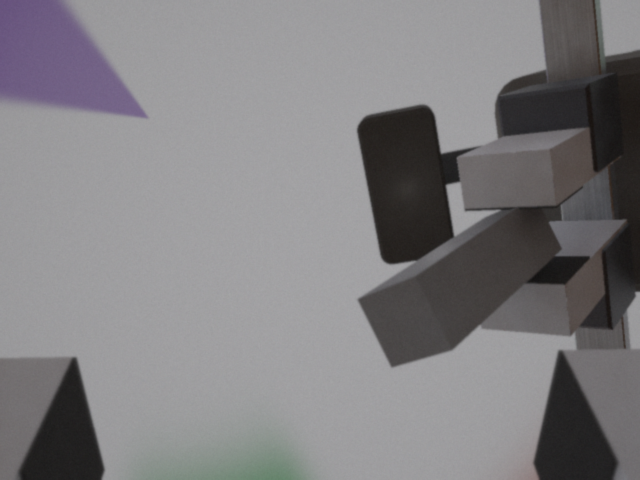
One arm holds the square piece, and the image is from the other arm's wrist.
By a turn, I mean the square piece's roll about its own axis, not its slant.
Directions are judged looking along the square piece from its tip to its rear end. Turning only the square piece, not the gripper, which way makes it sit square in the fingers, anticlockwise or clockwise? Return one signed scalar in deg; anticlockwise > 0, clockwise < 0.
-20
